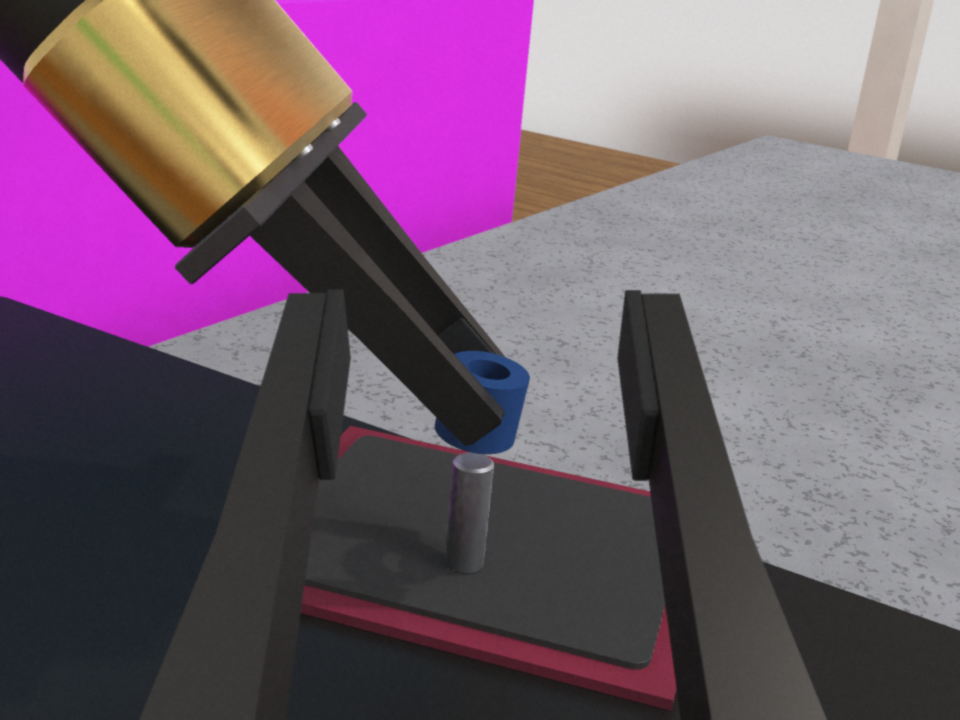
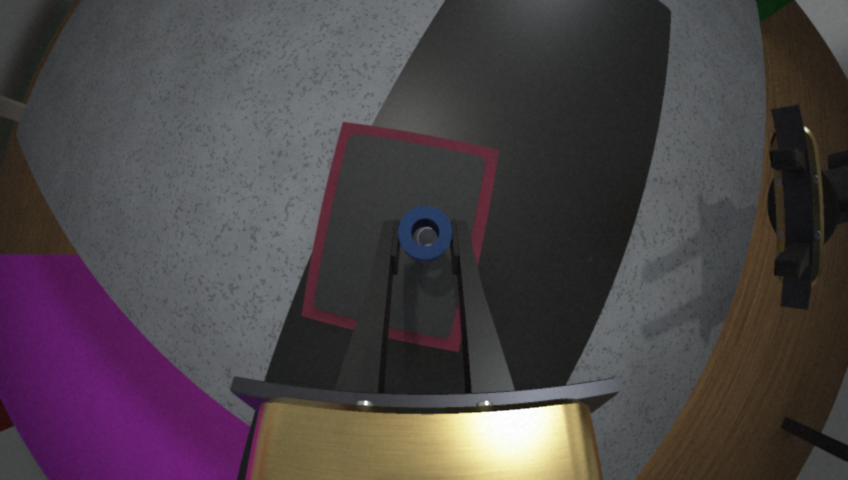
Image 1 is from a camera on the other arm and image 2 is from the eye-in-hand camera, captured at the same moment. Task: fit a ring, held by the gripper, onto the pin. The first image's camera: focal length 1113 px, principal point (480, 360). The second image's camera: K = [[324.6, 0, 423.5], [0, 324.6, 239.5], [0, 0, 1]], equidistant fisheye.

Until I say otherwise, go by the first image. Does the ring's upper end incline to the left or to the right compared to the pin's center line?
Right

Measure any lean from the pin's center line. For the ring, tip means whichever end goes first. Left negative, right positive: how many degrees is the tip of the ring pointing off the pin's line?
-7°
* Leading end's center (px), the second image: (425, 238)
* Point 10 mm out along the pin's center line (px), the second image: (428, 237)
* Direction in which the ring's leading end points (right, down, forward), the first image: [-0.20, 0.89, 0.41]
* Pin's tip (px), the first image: (473, 460)
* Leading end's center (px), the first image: (474, 433)
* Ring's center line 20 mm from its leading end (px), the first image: (487, 374)
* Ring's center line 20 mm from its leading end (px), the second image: (425, 232)
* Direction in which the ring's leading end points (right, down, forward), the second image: [0.00, 0.14, 0.99]

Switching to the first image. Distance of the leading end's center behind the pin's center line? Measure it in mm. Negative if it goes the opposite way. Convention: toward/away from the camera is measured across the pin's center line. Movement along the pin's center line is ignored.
1.6
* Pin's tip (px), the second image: (428, 238)
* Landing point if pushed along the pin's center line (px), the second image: (425, 239)
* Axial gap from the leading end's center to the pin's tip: 8.3 mm
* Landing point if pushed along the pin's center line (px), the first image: (472, 457)
